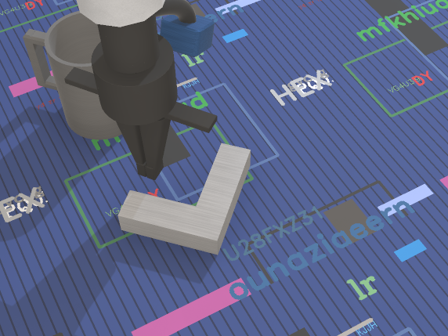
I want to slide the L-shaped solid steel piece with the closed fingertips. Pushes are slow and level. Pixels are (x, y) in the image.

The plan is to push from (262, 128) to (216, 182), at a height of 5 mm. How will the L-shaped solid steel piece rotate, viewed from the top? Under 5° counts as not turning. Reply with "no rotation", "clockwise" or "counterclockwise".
no rotation
